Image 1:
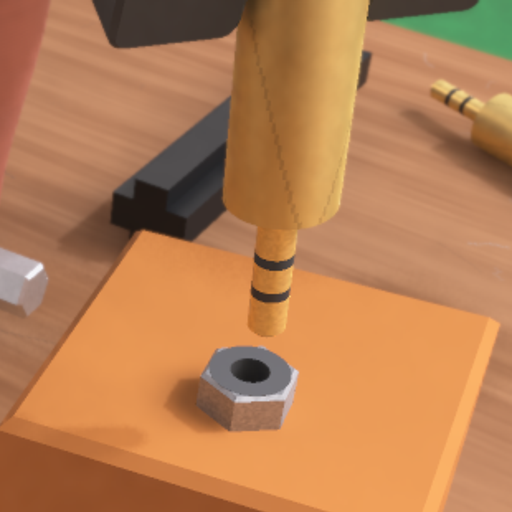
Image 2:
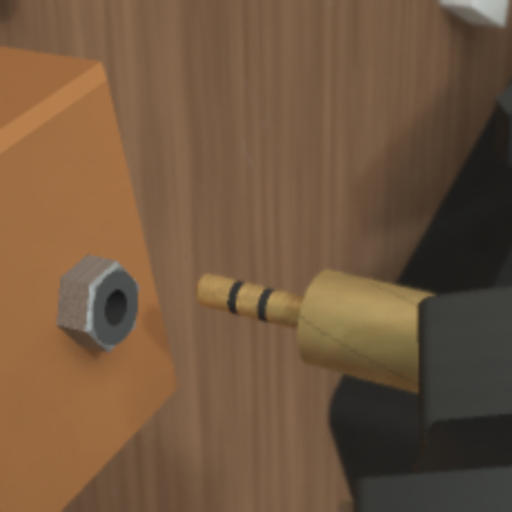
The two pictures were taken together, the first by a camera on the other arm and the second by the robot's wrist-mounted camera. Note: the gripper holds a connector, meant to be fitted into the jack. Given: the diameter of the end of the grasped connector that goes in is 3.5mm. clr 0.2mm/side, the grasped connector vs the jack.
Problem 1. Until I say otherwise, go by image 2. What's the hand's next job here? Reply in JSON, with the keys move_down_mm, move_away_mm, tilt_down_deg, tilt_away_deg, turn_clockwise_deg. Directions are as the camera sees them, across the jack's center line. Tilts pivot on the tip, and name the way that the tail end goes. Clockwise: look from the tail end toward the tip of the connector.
{"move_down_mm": 3.9, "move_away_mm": -2.4, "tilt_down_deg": -1, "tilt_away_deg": -3, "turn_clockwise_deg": 0}
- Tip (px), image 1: (265, 329)
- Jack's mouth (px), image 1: (250, 370)
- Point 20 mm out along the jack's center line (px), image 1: (280, 195)
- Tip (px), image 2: (201, 288)
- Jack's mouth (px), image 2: (115, 307)
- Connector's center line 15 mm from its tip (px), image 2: (327, 319)
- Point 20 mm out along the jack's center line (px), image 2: (278, 344)
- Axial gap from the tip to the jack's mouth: 8.4 mm
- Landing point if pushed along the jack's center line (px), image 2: (135, 274)
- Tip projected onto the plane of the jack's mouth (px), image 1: (253, 400)
